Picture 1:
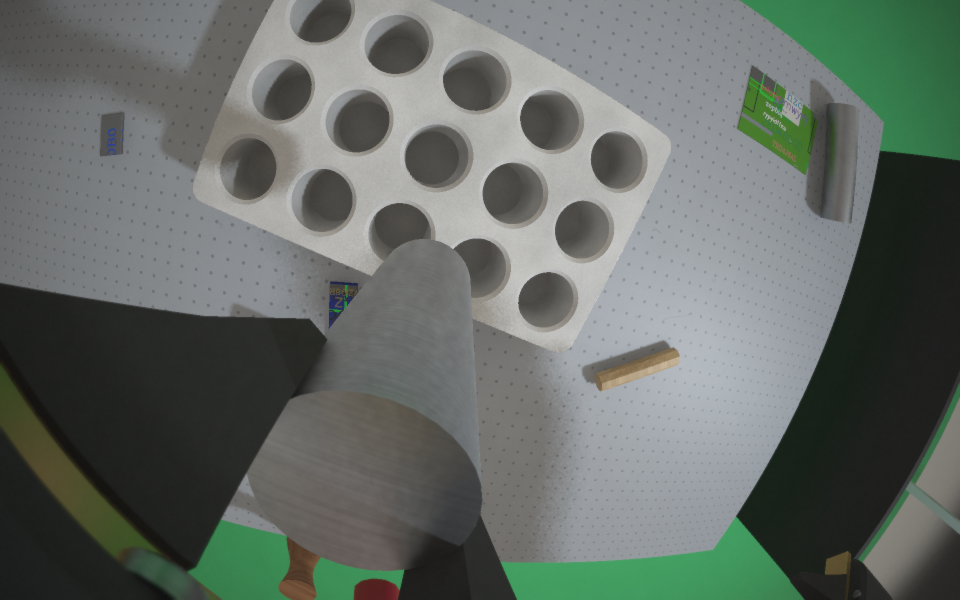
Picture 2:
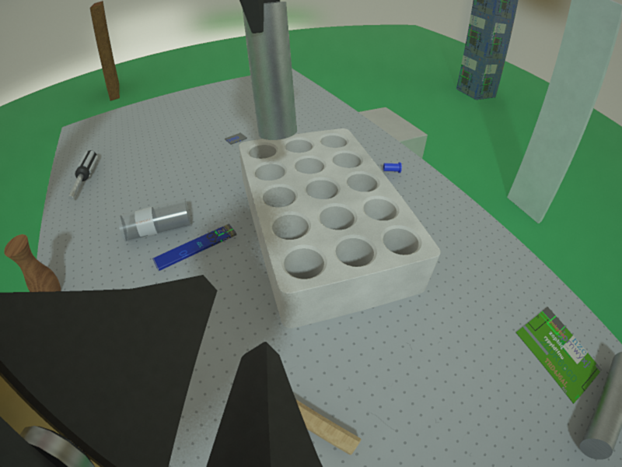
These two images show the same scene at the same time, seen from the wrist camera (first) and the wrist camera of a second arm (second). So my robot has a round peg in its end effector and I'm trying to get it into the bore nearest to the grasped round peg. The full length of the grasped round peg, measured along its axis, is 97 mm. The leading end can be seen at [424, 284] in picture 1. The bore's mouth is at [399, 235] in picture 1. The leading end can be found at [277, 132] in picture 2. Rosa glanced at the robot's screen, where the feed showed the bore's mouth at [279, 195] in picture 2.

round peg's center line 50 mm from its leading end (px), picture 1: [404, 345]
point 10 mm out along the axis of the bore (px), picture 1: [399, 238]
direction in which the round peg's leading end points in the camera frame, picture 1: [-0.03, -0.29, 0.96]
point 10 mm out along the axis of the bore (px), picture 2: [278, 186]
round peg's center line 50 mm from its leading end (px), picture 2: [270, 68]
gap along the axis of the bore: 70 mm
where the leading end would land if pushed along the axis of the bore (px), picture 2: [280, 202]
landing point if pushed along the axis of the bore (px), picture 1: [419, 245]

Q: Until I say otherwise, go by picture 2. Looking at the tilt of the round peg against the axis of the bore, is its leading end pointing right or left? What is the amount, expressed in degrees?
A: right, 4°

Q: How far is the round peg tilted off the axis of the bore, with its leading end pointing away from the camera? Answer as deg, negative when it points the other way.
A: -6

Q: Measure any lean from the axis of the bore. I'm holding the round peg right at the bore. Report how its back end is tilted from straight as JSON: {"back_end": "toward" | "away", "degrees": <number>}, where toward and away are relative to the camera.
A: {"back_end": "away", "degrees": 6}

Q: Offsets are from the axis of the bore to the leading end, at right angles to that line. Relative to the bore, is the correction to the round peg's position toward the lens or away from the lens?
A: Away from the lens

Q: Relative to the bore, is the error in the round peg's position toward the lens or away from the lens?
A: Toward the lens

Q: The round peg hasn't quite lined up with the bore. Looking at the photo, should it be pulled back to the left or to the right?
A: It should be pulled back to the left.

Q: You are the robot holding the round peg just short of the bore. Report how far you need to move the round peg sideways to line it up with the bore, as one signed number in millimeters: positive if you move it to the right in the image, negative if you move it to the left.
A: -1 mm

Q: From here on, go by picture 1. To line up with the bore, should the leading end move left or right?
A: left

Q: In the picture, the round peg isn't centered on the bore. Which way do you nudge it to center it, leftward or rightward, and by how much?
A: Leftward, 9 mm

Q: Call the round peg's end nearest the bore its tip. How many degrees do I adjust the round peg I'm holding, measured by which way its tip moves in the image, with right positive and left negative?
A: -7°

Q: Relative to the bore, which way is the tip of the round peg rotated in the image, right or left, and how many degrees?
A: Right, 7 degrees
